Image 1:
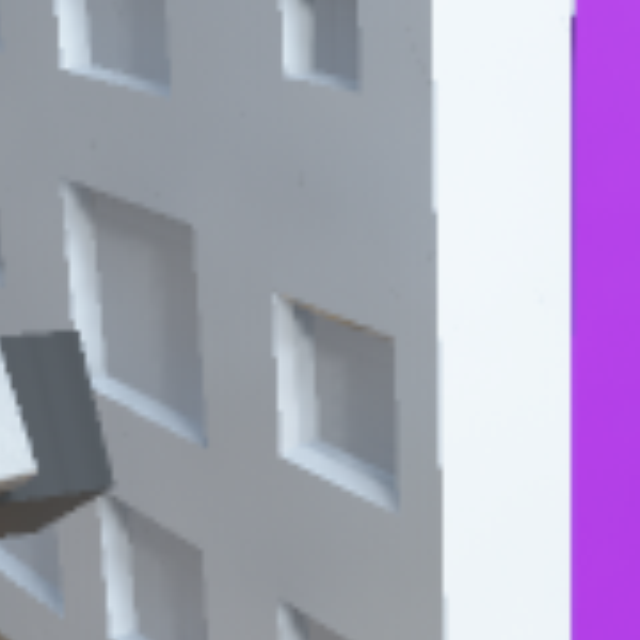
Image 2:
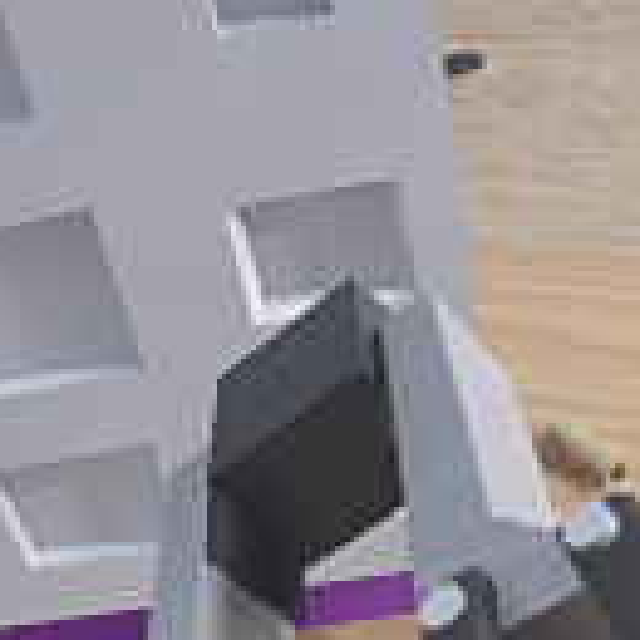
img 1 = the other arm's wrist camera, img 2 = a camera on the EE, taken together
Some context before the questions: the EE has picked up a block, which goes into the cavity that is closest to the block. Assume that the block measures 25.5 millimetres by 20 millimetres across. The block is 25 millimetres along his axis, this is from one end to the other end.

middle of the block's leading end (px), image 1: (57, 434)
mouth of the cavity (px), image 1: (334, 400)
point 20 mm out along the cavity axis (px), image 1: (208, 430)
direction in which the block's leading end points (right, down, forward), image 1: [0.81, -0.13, 0.57]
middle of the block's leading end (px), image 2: (329, 373)
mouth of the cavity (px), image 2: (324, 253)
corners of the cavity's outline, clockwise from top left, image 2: (237, 216), (389, 189), (406, 291), (262, 314)
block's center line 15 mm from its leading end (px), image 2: (331, 431)
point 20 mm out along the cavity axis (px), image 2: (328, 315)
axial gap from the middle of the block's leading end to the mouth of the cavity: 41.7 mm
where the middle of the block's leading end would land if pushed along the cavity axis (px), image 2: (320, 233)
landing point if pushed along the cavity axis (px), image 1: (333, 371)
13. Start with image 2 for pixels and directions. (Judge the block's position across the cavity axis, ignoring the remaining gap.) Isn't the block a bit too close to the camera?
Yes
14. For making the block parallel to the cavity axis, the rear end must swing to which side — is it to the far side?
yes
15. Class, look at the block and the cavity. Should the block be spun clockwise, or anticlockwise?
clockwise
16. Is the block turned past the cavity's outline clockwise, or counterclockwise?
counterclockwise
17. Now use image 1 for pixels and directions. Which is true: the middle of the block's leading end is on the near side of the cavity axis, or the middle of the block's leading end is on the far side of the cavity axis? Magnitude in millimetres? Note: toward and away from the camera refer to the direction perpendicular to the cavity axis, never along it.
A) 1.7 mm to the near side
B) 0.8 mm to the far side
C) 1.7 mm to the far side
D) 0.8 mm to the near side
A
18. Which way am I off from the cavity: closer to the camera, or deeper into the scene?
Closer to the camera.
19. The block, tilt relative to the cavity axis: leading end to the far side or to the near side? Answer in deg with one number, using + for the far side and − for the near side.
2
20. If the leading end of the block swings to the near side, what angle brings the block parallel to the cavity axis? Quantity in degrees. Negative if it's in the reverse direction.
2
